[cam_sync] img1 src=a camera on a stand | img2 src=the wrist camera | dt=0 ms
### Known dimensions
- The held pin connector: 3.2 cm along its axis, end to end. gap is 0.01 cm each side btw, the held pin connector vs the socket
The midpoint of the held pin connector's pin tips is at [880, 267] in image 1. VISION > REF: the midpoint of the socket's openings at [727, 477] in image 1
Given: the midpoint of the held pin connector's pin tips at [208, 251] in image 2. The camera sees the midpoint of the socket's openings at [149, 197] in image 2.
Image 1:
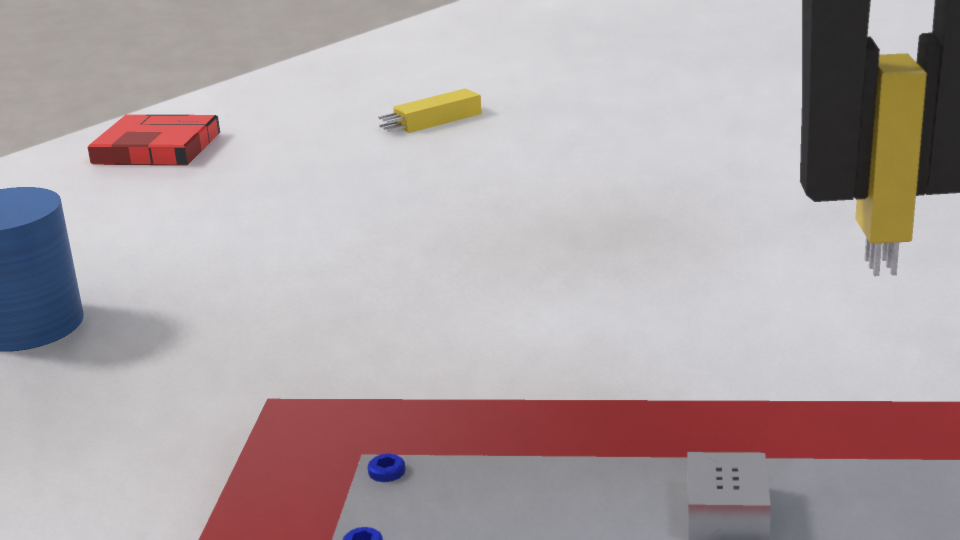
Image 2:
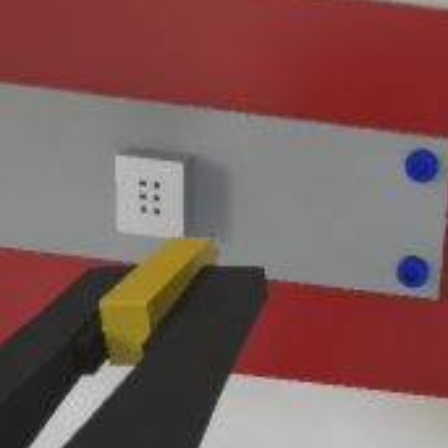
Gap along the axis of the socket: 35 mm
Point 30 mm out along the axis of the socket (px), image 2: [76, 248]
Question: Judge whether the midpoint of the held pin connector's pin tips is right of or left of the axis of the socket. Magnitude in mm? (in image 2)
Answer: Right, 23 mm
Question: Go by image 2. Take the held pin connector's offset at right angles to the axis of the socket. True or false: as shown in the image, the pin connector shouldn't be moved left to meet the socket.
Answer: False
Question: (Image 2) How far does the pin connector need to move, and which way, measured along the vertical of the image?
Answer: 1 mm toward the bottom
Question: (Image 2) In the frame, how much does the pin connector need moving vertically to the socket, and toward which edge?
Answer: 1 mm, toward the bottom edge
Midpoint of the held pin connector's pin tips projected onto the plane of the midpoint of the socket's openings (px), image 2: [269, 192]
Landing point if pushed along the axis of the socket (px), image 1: [868, 465]
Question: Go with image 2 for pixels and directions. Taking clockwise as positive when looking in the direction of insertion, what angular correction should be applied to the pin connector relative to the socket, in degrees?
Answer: 7°
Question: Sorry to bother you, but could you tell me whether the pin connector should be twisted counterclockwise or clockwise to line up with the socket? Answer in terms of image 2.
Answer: Clockwise
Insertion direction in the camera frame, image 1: [0.06, 0.90, 0.42]
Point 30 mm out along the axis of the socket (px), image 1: [729, 308]
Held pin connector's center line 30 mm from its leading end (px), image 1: [895, 73]
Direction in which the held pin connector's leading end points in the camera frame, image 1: [0.05, 0.90, 0.43]
